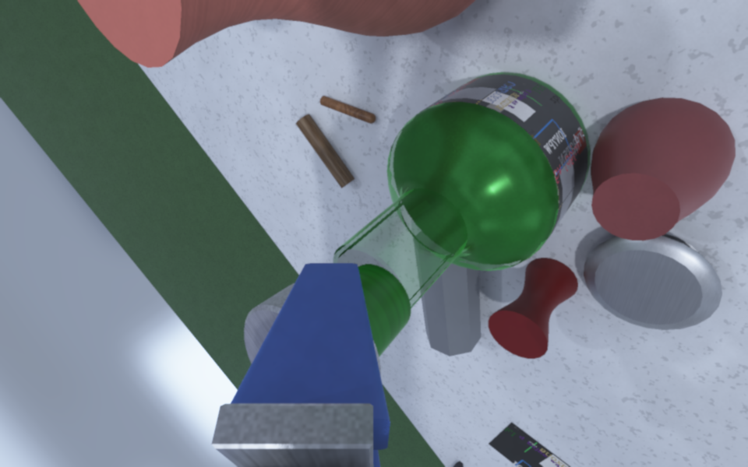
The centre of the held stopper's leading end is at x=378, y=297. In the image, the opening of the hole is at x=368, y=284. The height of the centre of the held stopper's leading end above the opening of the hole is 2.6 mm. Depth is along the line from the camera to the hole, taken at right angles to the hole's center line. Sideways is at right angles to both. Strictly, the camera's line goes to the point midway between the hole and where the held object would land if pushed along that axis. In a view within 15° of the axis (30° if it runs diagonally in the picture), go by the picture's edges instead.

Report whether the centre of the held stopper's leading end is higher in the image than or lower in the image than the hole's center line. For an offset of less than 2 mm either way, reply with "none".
lower
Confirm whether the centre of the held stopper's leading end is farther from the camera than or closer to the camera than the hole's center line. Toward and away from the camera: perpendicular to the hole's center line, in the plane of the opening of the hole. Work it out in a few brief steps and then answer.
Leading end at x=378, y=297, hole at x=368, y=284
Gap along the axis ≈ 2.6 mm
Pushed straight in, it lands at x=383, y=293
Its miss has a component of 4.3 px closer to the camera
Scale that way ≈ 1.55 px/mm
Offset = 4.3 / 1.55 = 2.8 mm
Final answer: closer
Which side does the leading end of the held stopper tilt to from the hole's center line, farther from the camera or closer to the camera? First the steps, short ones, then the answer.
If it were straight, the held stopper would be seen about 59° from end-on
It's seen about 48° from end-on
Its rear end leans 59 - 48 = 11° closer to the camera, so its leading end points farther from the camera
Final answer: farther
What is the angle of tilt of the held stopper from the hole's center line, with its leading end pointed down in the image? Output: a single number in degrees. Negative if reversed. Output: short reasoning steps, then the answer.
Leading end at x=378, y=297
10 mm back along its center line: x=360, y=313
If it were straight, that would be at x=360, y=316
The difference has a component of 2.4 px up in the image
At about 3.14 px/mm, that's 2.4 / 3.14 = 0.8 mm
Its rear end leans asin(0.8 / 10) = 5° that way, so its leading end points down in the image
Final answer: 5
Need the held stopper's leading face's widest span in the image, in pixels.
75
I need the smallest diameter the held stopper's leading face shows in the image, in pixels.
50
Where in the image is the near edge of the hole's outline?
x=384, y=267
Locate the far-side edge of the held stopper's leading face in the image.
x=361, y=313
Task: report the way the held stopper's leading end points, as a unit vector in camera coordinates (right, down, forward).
[0.58, -0.37, 0.72]
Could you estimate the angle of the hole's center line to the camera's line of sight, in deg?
58
